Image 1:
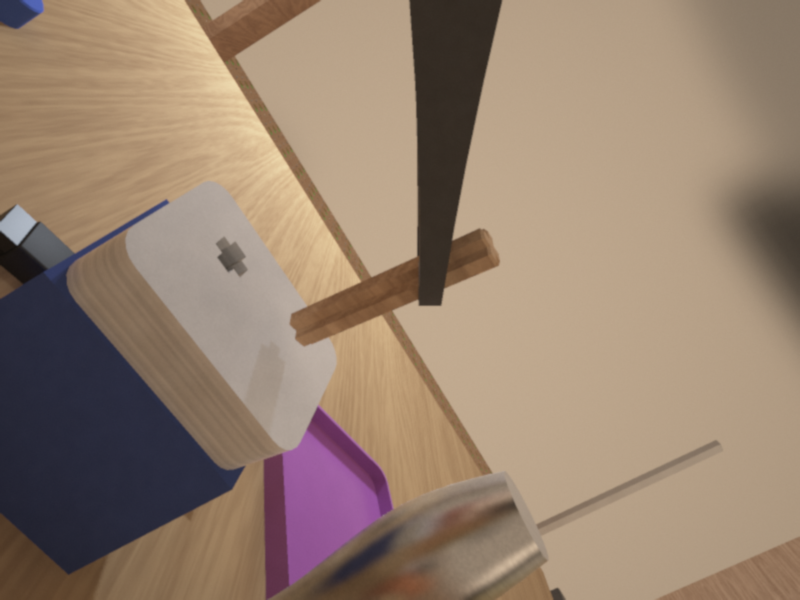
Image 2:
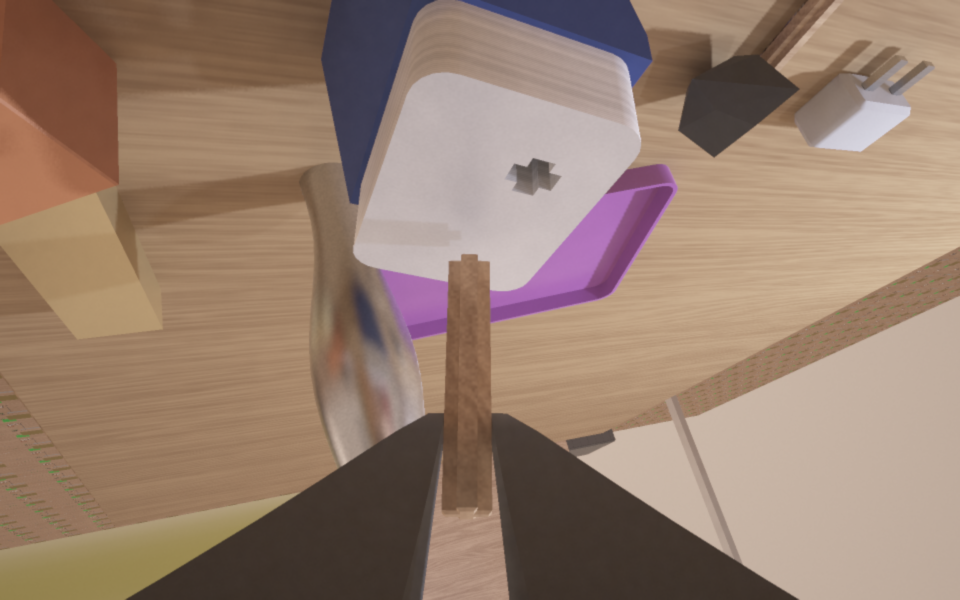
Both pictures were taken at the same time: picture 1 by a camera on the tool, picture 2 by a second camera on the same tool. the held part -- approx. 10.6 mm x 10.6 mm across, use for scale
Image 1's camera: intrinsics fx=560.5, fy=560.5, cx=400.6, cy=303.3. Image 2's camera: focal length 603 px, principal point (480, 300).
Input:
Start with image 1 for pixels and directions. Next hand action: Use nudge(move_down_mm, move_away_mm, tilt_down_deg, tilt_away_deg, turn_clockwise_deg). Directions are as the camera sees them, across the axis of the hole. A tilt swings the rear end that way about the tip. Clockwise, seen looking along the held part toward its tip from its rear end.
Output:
nudge(-28.2, -1.3, 0, 0, 20)
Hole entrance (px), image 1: (232, 256)
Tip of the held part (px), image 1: (299, 330)
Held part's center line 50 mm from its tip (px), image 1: (447, 265)
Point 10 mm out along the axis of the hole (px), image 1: (257, 243)
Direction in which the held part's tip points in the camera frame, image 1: [-0.85, 0.36, 0.37]
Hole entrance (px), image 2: (533, 177)
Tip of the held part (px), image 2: (469, 263)
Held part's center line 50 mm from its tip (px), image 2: (467, 454)
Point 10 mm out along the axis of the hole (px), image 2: (534, 211)
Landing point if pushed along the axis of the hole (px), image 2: (469, 236)
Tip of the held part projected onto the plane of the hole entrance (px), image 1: (277, 339)
